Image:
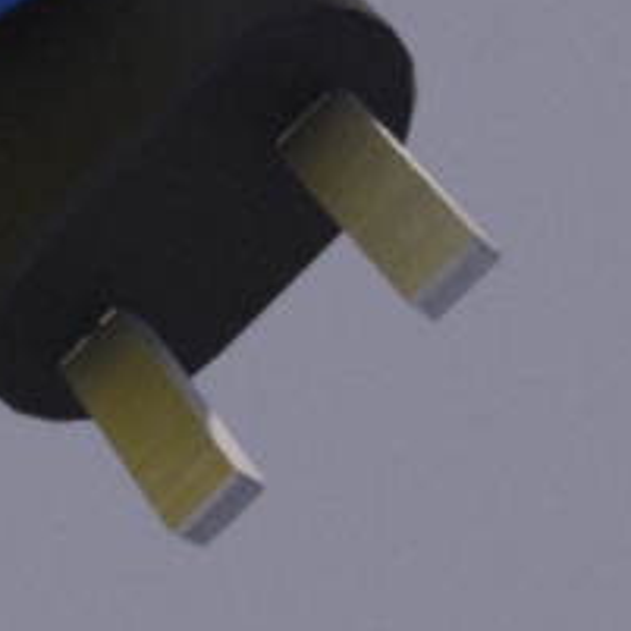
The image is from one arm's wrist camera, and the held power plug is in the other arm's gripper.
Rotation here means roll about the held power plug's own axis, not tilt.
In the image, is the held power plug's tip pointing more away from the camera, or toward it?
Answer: Toward
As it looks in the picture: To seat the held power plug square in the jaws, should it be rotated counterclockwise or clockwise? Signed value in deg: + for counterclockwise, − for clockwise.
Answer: -11
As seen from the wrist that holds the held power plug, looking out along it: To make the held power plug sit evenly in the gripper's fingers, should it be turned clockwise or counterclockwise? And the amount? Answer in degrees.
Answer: Counterclockwise, 11 deg
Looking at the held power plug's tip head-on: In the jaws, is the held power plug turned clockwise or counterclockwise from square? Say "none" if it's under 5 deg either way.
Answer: Counterclockwise
